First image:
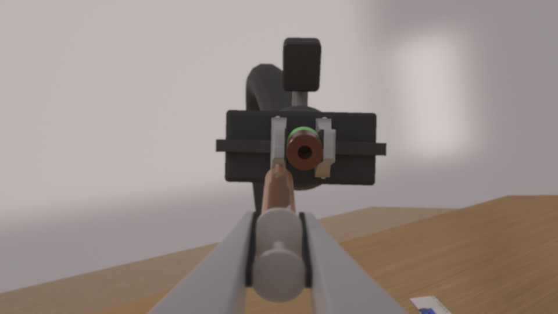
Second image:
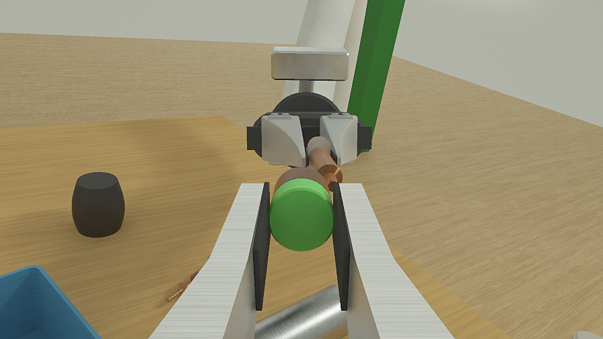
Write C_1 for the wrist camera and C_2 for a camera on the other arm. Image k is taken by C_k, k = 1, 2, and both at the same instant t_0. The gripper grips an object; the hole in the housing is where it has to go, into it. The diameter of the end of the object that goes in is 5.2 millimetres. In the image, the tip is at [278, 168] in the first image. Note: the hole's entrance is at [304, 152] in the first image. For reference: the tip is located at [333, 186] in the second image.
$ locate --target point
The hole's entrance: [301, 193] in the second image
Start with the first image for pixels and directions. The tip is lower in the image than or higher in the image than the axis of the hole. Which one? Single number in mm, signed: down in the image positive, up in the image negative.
3.0

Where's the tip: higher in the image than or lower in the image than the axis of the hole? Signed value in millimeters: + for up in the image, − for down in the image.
-3.0

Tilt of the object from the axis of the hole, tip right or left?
Left

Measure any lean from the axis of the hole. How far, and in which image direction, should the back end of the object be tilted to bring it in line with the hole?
2° to the left

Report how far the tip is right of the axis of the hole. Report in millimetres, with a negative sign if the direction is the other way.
-12.2

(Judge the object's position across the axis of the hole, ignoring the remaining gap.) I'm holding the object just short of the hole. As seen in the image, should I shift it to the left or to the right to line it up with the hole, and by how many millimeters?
To the right, 12.2 mm

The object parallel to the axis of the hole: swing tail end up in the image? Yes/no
Yes
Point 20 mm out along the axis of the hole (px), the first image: [306, 161]
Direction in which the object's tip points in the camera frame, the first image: [0.00, -0.26, 0.97]
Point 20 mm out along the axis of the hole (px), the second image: [301, 178]
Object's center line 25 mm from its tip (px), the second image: [327, 174]
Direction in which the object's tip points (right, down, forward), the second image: [0.03, 0.17, -0.98]
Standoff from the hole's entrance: 20.9 mm
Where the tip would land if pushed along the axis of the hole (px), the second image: [338, 202]
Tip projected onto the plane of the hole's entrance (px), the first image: [280, 158]

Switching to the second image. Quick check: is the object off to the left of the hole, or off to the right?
It's off to the right.

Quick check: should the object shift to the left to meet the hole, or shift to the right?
It should shift to the left.
